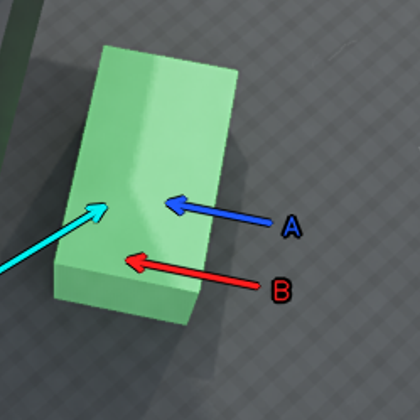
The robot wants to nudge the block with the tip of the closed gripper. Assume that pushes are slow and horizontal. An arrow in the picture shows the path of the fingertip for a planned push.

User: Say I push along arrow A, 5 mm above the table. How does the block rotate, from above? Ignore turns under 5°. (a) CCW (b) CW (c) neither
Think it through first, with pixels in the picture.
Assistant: The push goes from [269, 223] to [169, 203].
In the picture, it goes mostly left.
The center of mass is at [145, 185]. Projected to the push's height, it's at [142, 198].
The push's line passes through the center of mass.
Pushing left, through the center of mass, slides it with almost no turn.
Answer: c
